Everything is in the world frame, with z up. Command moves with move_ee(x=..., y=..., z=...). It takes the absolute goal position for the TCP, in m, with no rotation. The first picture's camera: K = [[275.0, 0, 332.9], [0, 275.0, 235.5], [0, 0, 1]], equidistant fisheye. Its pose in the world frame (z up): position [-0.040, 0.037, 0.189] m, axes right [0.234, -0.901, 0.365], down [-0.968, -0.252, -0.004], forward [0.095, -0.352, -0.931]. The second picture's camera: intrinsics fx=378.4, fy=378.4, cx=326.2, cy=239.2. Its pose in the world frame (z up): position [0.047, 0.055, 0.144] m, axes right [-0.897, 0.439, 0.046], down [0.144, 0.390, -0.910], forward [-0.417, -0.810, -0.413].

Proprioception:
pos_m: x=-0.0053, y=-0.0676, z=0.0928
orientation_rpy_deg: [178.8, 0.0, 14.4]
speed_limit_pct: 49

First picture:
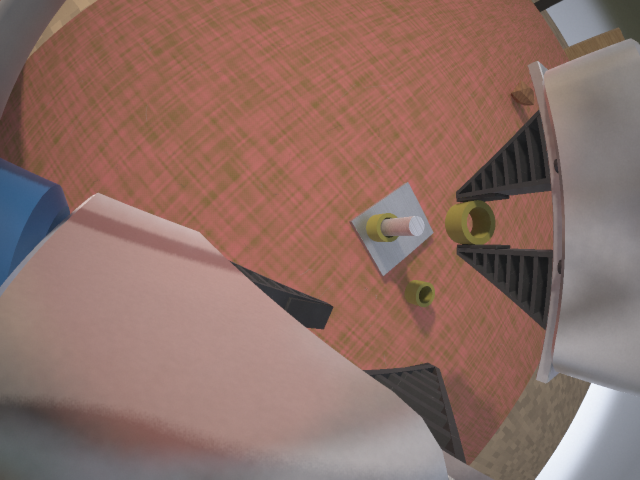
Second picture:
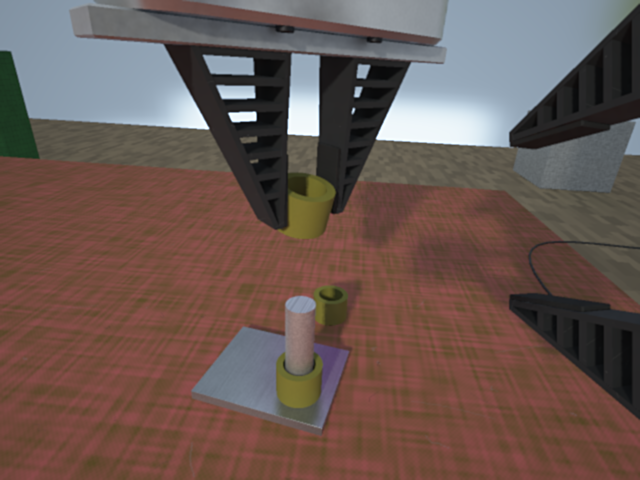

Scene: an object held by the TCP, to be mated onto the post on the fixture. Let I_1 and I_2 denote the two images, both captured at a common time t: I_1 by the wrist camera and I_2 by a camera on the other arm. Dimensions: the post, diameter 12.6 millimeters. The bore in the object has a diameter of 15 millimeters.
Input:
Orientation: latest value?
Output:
[178.8, 0.0, 14.4]
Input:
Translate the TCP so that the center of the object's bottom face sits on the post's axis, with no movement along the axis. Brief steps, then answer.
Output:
Now at x=-0.0053, y=-0.0676, z=0.0928
Move by x=-0.0007, y=0.0020, z=0.0000
x: -0.0053 - 0.0007 = -0.0060
y: -0.0676 + 0.0020 = -0.0656
z: 0.0928 + 0.0000 = 0.0928
=> move_ee(x=-0.0060, y=-0.0656, z=0.0928)
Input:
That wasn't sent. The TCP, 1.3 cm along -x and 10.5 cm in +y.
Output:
move_ee(x=-0.0183, y=0.0374, z=0.0928)
